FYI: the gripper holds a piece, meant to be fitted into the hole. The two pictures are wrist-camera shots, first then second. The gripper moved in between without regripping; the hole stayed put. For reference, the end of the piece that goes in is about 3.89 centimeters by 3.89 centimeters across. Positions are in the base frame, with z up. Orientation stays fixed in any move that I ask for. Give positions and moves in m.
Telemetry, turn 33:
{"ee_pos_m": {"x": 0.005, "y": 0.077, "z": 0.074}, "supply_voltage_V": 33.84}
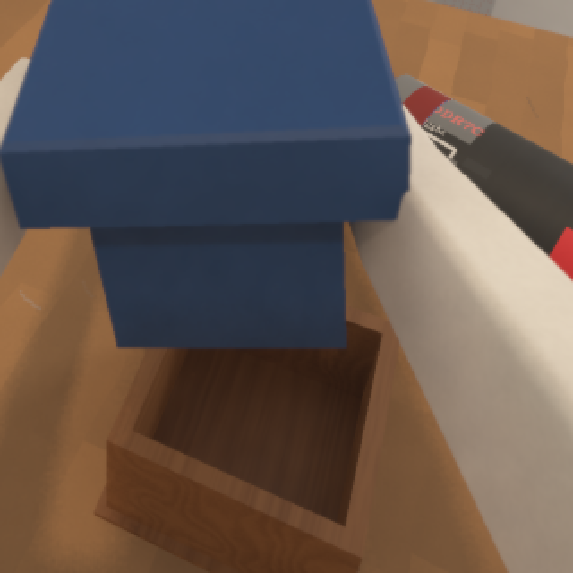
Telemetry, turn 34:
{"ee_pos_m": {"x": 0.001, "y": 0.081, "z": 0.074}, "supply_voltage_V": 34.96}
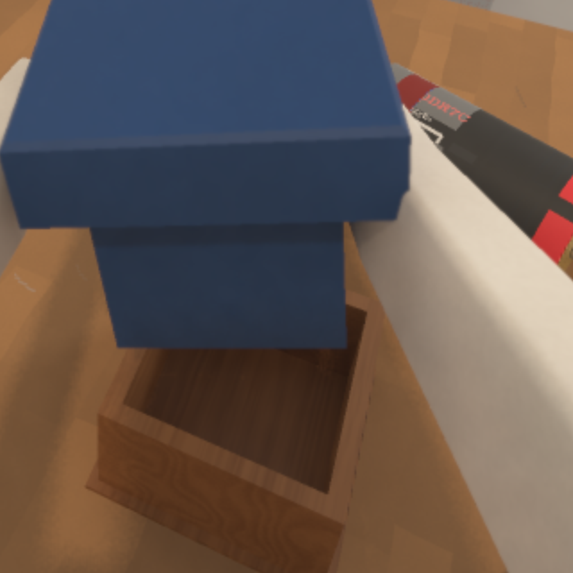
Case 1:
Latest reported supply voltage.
34.96 V

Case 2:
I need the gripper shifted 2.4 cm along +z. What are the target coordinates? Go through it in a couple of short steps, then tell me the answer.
Now at {"x": 0.001, "y": 0.081, "z": 0.074}
Move by {"x": 0.000, "y": 0.000, "z": 0.024}
x: 0.001 + 0.000 = 0.001
y: 0.081 + 0.000 = 0.081
z: 0.074 + 0.024 = 0.098
So: {"x": 0.001, "y": 0.081, "z": 0.098}

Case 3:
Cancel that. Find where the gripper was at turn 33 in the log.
{"x": 0.005, "y": 0.077, "z": 0.074}

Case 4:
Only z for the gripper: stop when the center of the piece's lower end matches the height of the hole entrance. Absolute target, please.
{"x": 0.001, "y": 0.081, "z": 0.050}
